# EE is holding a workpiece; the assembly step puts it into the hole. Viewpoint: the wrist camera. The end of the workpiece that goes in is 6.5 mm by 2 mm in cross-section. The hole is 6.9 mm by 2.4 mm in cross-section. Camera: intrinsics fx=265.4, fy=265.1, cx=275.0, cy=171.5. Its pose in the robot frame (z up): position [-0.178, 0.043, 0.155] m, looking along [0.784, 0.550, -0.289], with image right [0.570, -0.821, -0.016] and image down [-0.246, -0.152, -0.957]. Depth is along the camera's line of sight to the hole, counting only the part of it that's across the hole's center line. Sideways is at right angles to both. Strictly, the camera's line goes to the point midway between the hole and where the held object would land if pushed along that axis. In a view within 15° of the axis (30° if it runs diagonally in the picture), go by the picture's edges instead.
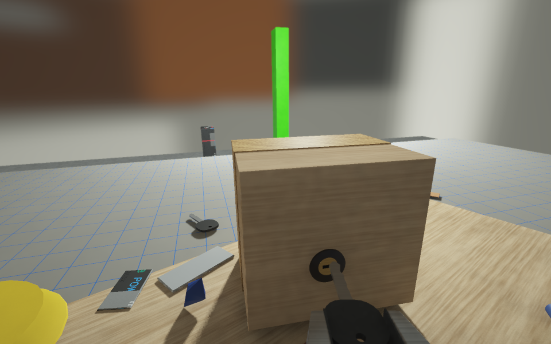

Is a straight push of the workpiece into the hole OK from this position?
Not yet. Swing the workpiece's back end 9° right and 6° away from the camera, pivoting on its tip. Shift the workpiece 4 mm left and 7 mm away from the camera. Then guide it straight in.

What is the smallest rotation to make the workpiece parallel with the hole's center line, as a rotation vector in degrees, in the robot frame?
[0, 0, 11]

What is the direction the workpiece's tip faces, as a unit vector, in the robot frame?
[0.82, 0.57, -0.01]

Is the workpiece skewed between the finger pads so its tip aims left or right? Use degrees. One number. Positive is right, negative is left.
0

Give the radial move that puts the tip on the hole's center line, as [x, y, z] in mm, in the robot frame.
[0.0, 0.0, -8.3]

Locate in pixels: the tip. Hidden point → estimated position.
[333, 263]

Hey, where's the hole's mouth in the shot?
[327, 266]

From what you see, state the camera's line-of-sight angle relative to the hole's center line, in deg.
42

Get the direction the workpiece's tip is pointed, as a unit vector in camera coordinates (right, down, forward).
[0.00, -0.28, 0.96]

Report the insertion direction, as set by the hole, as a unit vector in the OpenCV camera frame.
[-0.19, -0.28, 0.94]

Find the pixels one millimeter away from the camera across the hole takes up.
1.3

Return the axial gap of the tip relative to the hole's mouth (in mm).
8

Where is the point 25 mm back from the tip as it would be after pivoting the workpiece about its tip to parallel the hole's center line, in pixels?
[353, 293]

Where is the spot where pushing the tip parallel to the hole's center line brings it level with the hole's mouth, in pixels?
[328, 254]

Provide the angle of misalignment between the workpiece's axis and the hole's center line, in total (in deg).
11
